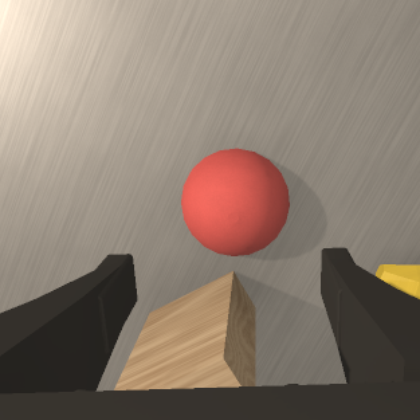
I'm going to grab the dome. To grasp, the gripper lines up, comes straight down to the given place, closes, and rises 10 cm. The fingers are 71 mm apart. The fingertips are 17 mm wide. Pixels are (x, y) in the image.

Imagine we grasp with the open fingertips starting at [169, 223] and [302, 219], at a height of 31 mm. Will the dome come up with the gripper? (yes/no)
no
